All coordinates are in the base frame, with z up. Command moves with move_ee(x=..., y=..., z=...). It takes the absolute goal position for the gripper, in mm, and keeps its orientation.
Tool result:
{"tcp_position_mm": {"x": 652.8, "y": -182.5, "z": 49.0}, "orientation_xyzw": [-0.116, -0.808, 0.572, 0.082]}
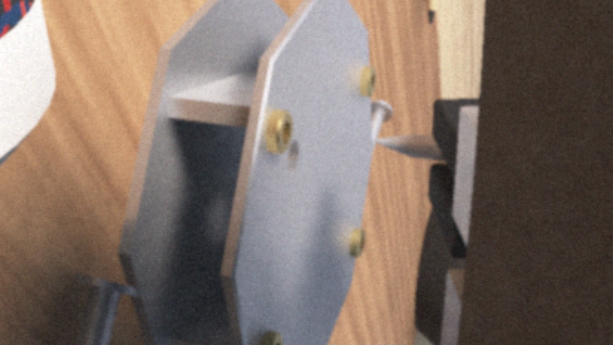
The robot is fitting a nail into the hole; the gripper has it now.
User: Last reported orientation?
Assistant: [-0.116, -0.808, 0.572, 0.082]
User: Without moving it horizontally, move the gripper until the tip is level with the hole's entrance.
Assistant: move_ee(x=652.8, y=-182.5, z=38.7)
